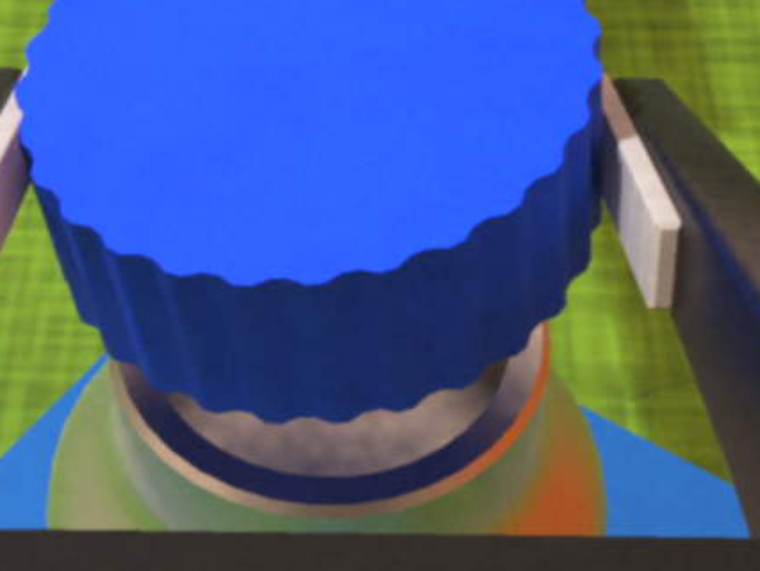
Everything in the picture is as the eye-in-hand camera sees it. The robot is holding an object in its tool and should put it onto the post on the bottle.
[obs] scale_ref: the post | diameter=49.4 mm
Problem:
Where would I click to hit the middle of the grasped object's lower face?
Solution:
(328, 200)
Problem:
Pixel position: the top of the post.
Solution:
(329, 324)
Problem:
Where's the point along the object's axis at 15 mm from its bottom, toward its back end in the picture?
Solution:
(311, 96)
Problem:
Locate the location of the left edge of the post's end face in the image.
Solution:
(116, 322)
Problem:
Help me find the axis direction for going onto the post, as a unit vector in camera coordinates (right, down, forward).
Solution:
[-0.02, 0.71, 0.71]
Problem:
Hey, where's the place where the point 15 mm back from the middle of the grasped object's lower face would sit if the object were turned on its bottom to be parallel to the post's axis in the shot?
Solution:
(329, 95)
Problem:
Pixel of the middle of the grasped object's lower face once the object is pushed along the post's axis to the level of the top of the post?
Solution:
(326, 325)
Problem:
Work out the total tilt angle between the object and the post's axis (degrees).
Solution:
7
